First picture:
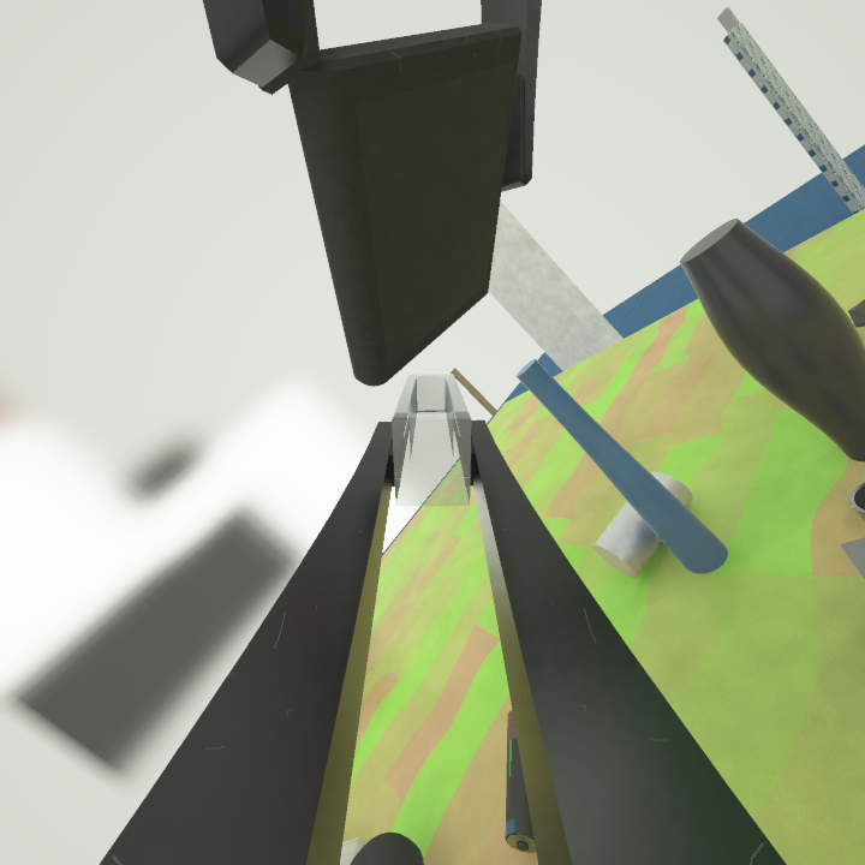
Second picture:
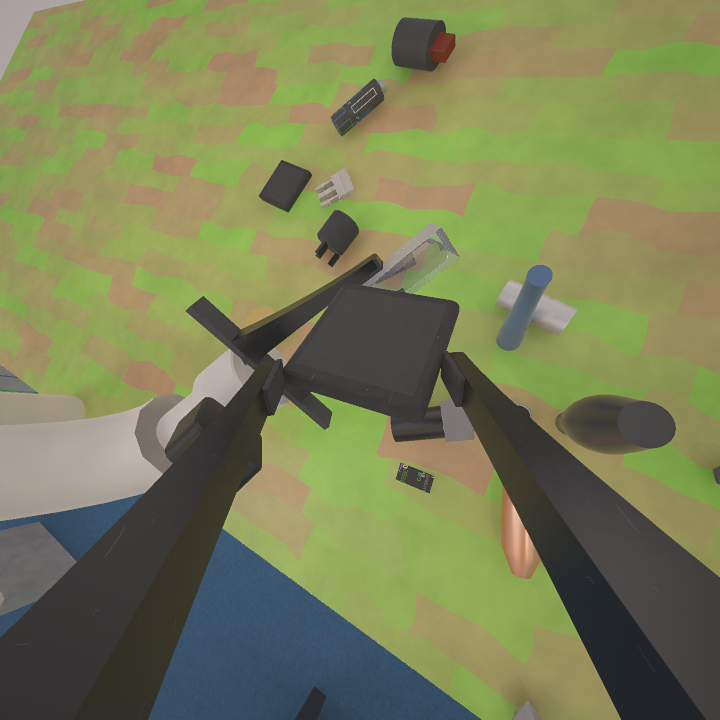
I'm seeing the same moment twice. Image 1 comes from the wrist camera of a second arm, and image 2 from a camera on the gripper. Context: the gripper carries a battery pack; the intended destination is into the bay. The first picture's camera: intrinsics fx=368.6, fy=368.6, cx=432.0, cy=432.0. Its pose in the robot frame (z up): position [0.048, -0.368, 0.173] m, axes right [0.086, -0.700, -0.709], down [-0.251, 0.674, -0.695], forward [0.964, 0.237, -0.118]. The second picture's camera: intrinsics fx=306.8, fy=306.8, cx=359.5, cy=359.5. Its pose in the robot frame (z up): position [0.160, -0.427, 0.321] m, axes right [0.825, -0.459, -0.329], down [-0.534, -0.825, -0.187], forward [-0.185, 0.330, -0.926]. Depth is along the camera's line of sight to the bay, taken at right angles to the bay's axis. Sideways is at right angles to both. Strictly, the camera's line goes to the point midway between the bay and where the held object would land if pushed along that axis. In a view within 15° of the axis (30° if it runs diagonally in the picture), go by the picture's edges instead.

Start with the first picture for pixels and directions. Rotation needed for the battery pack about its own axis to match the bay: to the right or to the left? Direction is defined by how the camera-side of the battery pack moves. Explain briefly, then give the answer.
Across its leading end, its midline runs from [417, 324] to [440, 334]
Matched to the bay, that would run from [414, 329] to [442, 329]
So it's rolled about 37° to the left
Answer: right
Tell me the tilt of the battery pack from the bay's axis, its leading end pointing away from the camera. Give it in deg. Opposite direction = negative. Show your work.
If it were straight, the battery pack would be seen about 88° from end-on
It's seen about 54° from end-on
Its tail end leans 88 - 54 = 34° nearer to the camera, so its leading end points further from the camera
Answer: 34
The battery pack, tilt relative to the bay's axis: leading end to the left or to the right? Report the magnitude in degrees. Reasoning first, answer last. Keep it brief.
Leading end at [428, 329]
50 mm back along its center line: [426, 116]
If it were straight, that would be at [425, 131]
The difference has a component of 1.8 px to the right
At about 4.37 px/mm, that's 1.8 / 4.37 = 0.4 mm
Its tail end leans asin(0.4 / 50) = 0° that way
Answer: 0°
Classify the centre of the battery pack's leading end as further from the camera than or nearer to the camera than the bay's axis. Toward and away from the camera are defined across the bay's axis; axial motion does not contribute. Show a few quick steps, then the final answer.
The first picture: leading end at [428, 329], bay at [431, 389]
The second picture: leading end at [398, 298], bay at [397, 285]
Let g be the gap along the axis, d the offset away from the first picture's camera, and s the offset to the right in the first picture
s ≈ -0.4 mm
In the first picture it looks 18.2 mm out along the axis: 0.98 g + 0.19 d = 18.2
In the second picture it looks -3.1 mm across the axis (right is positive): 0.99 d + 0.12 s = -3.1
Solving: g = 19.2 mm, d = -3.1 mm
Answer: nearer
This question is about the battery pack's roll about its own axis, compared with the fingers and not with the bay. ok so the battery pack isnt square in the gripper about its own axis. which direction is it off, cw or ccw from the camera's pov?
ccw
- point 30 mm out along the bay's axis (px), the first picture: [429, 291]
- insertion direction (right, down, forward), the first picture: [0.02, 0.95, 0.30]
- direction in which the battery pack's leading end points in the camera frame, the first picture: [0.00, 0.62, 0.79]
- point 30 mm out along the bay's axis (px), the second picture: [407, 302]
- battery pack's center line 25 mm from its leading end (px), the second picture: [379, 333]
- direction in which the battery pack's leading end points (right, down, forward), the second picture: [0.39, -0.72, 0.57]
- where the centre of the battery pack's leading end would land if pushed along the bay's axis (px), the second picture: [392, 288]
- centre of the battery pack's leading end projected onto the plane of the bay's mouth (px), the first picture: [429, 391]
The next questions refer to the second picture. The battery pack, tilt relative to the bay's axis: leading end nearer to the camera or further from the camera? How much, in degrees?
6° nearer
